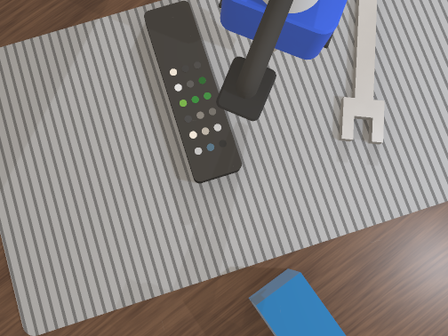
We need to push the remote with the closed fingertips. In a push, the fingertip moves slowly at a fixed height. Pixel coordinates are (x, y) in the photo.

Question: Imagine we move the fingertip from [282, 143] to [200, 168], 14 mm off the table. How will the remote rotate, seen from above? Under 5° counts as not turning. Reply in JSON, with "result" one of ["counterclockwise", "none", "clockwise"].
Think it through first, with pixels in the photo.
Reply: In the photo, it goes mostly left.
The center of mass is at [191, 90].
The push's line passes below the center of mass.
Pushing left, below the center of mass, turns it clockwise.
Answer: {"result": "clockwise"}
